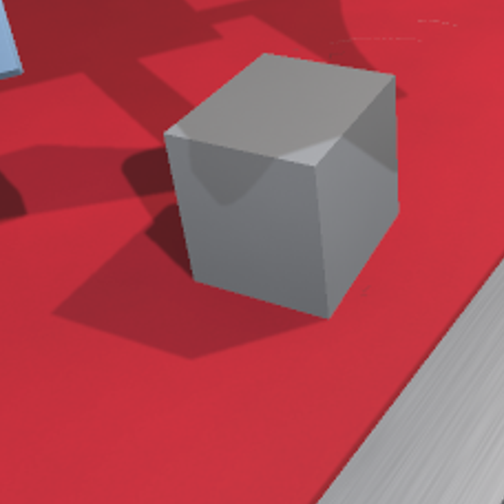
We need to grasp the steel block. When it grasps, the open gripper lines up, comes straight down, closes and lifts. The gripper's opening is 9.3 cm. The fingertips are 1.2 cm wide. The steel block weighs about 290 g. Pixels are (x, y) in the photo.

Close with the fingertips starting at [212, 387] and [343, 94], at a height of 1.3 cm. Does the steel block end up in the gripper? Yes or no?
Yes
